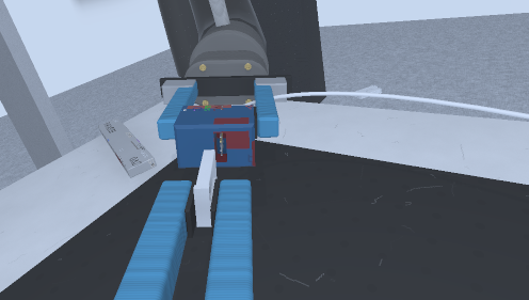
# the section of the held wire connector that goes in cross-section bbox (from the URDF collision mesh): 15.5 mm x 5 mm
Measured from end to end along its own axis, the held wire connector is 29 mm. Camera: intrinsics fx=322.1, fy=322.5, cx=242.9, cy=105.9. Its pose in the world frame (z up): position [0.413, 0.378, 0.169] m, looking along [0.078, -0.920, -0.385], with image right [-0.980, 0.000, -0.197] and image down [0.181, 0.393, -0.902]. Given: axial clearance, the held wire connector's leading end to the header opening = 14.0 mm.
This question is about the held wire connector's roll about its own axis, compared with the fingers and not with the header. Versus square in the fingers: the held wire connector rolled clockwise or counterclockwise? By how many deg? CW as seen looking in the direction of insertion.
0°
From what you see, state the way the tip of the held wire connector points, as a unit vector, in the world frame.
[0.01, -1.00, -0.03]
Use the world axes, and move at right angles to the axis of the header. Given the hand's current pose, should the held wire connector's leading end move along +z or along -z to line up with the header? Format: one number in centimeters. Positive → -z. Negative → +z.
-0.01
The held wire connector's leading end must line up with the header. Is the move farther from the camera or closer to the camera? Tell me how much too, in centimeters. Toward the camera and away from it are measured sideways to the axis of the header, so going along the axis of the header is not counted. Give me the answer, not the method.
0.15 cm closer
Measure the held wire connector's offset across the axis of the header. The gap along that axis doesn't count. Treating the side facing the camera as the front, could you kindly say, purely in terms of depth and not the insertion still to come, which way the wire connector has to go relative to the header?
Toward the front
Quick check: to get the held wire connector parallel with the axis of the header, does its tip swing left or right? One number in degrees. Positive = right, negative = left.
0
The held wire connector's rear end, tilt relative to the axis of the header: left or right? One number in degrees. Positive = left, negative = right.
0
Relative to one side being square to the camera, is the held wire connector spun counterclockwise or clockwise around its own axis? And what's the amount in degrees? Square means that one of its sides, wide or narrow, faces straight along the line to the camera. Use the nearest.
12° counterclockwise
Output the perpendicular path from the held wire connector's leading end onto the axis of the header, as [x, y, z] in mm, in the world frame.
[-3.7, 0.0, 0.1]
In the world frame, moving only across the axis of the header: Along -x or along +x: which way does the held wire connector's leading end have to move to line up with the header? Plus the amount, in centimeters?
0.37 cm -x
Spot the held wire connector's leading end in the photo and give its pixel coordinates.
(210, 164)
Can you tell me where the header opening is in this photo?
(220, 147)
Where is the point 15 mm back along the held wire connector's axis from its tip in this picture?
(206, 184)
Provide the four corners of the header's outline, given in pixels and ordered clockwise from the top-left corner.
(213, 132), (225, 132), (227, 162), (215, 162)
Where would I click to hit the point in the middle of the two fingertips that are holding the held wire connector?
(207, 191)
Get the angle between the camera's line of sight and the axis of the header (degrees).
29
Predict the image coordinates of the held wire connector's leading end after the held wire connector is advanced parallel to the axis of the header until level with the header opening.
(213, 149)
